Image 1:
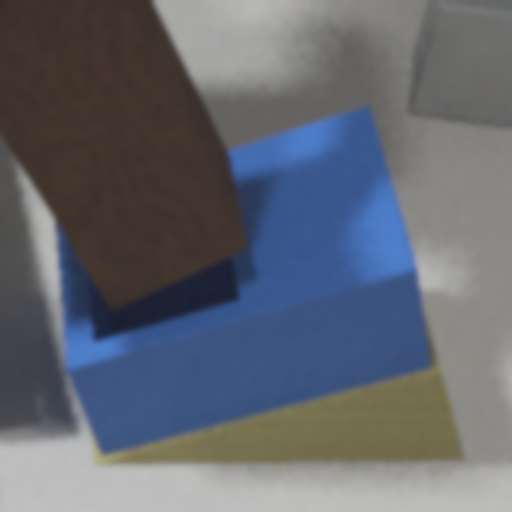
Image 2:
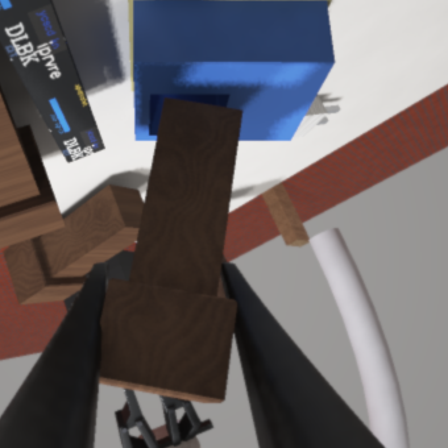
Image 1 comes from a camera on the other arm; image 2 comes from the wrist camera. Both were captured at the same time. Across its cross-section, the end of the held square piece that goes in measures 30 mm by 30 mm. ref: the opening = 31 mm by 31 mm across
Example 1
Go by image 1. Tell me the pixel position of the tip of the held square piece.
x=171, y=233

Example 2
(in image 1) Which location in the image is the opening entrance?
x=158, y=272

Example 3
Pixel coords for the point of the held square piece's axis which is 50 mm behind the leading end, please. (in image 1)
x=63, y=40

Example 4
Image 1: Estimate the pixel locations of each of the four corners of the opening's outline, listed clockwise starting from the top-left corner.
x=83, y=248, x=222, y=204, x=240, y=300, x=93, y=342

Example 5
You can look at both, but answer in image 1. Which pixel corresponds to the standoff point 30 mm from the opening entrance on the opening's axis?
x=122, y=157

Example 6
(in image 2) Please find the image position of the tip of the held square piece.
x=199, y=125

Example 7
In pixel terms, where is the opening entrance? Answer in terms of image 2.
x=186, y=116

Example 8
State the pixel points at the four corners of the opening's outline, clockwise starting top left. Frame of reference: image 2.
x=150, y=94, x=230, y=94, x=218, y=135, x=148, y=135

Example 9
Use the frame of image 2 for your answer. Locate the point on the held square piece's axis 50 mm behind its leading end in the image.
x=179, y=239

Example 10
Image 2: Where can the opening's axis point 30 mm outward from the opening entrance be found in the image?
x=188, y=182

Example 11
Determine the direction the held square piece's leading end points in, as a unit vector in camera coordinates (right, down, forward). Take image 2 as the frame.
[0.18, -0.94, 0.28]

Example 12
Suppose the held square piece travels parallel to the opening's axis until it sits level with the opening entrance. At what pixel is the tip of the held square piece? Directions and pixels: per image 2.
x=198, y=111

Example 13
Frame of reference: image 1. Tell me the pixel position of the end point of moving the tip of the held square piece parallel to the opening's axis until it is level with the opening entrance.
x=178, y=255

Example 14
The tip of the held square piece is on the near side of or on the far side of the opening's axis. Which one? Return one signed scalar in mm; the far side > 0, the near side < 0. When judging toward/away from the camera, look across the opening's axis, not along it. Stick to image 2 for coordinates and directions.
-2.9

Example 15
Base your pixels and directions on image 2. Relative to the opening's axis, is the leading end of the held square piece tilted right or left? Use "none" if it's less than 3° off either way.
Right

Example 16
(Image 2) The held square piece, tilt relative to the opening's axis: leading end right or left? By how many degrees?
Right, 10°

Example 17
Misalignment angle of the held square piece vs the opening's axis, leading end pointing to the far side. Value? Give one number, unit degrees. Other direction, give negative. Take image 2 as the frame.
1

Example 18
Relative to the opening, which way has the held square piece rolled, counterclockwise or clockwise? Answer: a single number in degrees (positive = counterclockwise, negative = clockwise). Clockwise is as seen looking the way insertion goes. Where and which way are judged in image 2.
0

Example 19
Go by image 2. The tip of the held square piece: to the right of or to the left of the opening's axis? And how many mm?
Right, 5.0 mm

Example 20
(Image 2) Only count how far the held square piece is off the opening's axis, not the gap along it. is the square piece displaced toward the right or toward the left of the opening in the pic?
toward the right

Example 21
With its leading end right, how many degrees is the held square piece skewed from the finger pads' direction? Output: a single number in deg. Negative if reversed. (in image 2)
10
